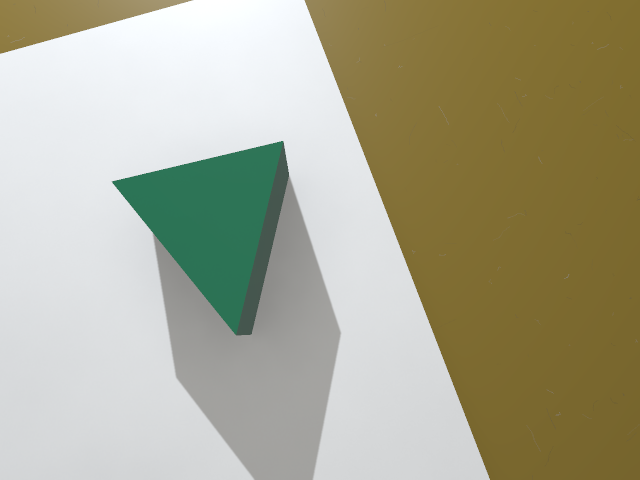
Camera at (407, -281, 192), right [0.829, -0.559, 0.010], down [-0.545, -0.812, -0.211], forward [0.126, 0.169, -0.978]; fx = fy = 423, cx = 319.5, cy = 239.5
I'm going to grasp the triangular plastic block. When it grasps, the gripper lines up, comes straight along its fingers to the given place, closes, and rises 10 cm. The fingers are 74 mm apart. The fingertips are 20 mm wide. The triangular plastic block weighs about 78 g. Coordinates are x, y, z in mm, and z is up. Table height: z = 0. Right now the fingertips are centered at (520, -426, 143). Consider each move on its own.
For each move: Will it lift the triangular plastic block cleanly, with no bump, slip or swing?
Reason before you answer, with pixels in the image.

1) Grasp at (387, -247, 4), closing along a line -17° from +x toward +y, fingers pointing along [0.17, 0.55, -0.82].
Open fingertips: (152, 314) and (314, 265)
Their height above the table: 4 mm
Way in: a finger hits the table at (333, 281).
Answer: No

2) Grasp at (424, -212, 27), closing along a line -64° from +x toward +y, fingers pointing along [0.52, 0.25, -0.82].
Open fingertips: (181, 124) and (334, 209)
Their height above the table: 27 mm
Way in: clear.
The fingers overlap it by 19 mm from their tips.
They meet a corner or a slope.
That's too steep for friction to hold.
Answer: No
